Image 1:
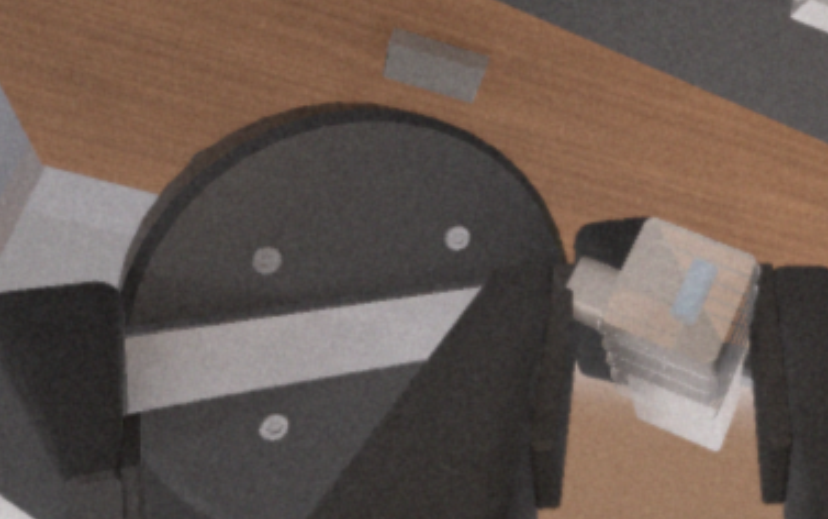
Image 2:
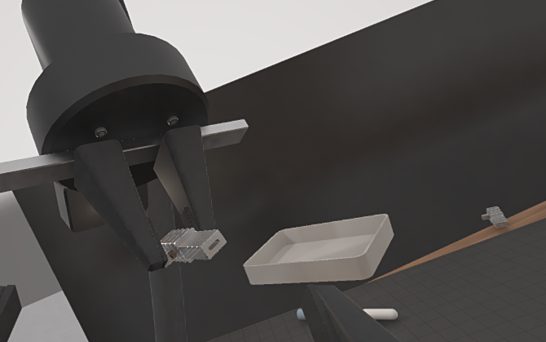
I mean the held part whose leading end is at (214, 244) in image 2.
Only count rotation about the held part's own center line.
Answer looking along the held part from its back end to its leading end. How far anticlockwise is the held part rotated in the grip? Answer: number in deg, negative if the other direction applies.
-23.6
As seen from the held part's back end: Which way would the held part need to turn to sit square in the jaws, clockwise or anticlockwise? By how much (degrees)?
anticlockwise, 23.6 deg
